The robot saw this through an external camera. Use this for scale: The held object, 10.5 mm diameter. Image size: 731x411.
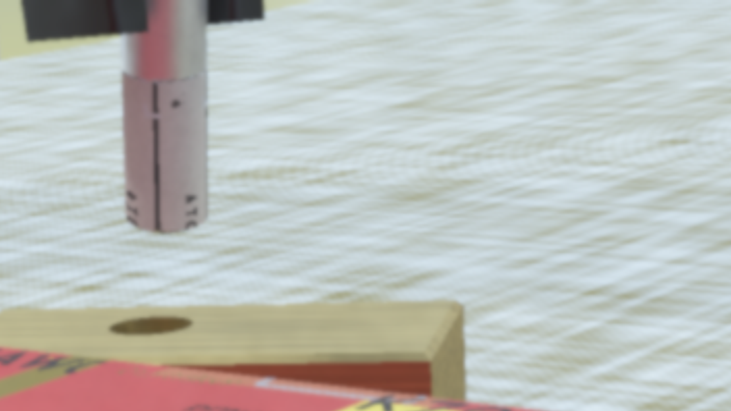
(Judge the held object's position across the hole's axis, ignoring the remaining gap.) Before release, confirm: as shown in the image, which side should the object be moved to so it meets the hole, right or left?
Left

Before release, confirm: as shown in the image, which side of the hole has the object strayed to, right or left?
Right

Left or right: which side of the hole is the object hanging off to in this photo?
right

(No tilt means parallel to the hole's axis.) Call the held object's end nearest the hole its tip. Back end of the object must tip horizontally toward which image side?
Left

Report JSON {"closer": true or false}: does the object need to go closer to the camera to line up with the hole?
{"closer": false}

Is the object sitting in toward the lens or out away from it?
in

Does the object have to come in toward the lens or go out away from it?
out

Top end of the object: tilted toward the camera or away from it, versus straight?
Toward

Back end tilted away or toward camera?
toward
